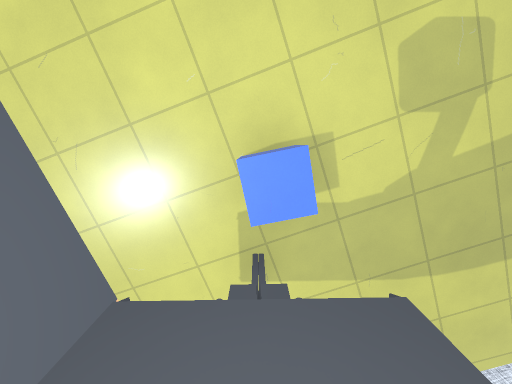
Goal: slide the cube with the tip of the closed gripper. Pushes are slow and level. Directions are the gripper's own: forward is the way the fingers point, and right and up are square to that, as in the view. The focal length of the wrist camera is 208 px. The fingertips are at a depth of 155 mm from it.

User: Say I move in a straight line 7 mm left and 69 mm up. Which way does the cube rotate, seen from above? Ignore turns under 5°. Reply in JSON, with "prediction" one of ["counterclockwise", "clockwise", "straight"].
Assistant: {"prediction": "clockwise"}

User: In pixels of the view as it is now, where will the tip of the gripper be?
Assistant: (245, 171)

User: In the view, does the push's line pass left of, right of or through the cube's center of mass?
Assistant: Left of it
